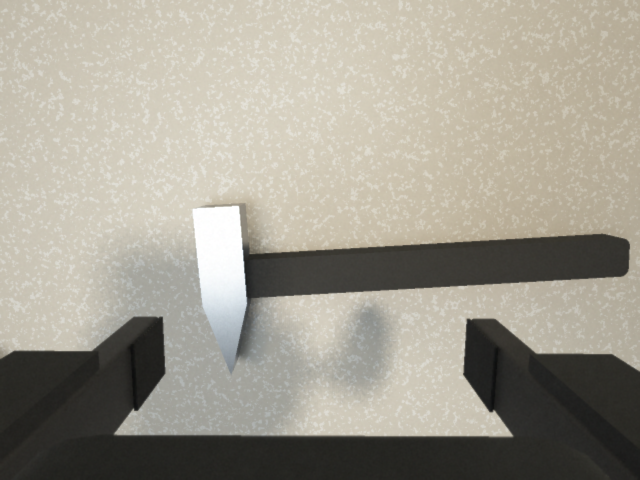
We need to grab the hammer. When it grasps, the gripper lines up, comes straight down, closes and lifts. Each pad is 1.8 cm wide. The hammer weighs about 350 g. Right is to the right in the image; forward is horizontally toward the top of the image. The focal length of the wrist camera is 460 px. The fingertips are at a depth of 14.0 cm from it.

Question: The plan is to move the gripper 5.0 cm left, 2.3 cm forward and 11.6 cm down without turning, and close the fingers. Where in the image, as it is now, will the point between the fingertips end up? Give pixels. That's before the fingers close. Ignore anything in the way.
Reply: (223, 223)

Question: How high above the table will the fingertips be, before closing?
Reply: 0.8 cm

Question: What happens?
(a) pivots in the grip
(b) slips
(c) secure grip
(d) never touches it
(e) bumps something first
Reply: c
